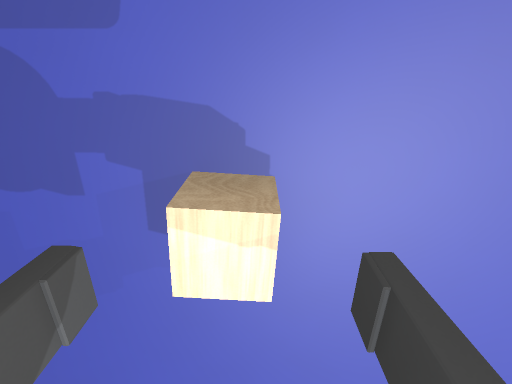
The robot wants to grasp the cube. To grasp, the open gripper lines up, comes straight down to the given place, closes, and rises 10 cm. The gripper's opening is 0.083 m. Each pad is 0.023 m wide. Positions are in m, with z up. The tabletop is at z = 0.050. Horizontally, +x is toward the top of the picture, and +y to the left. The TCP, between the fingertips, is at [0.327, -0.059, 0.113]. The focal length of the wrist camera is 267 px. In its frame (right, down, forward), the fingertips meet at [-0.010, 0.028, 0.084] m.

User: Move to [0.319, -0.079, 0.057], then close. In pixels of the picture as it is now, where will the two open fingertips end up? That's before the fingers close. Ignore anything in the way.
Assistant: [195, 217] and [355, 220]

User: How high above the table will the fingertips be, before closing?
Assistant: 0.007 m

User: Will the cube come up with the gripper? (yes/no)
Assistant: no

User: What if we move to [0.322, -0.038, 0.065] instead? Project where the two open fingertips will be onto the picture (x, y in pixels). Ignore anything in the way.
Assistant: [108, 217] and [278, 221]

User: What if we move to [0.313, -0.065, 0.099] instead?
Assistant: [136, 282] and [354, 286]

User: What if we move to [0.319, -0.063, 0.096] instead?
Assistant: [132, 263] and [348, 268]
